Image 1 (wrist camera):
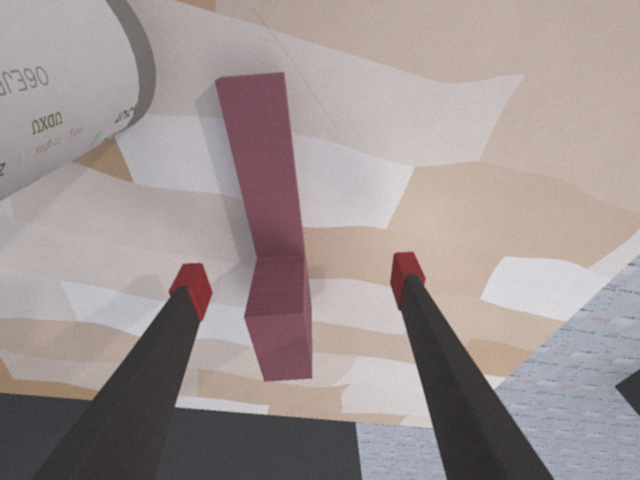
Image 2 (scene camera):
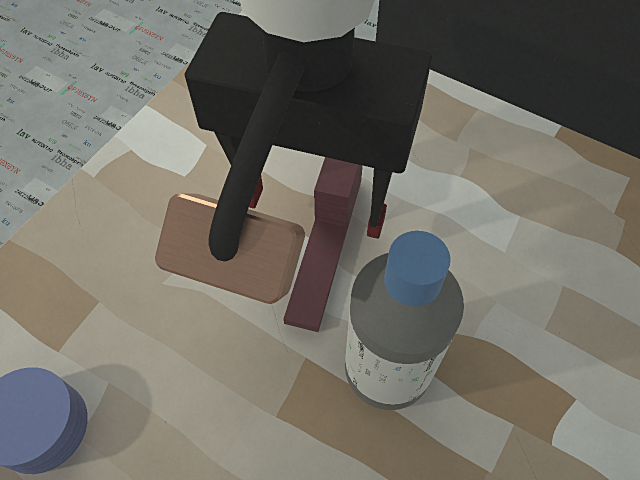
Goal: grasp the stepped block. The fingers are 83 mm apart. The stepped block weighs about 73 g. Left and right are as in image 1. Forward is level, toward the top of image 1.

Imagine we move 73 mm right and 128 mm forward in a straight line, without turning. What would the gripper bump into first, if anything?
Nothing
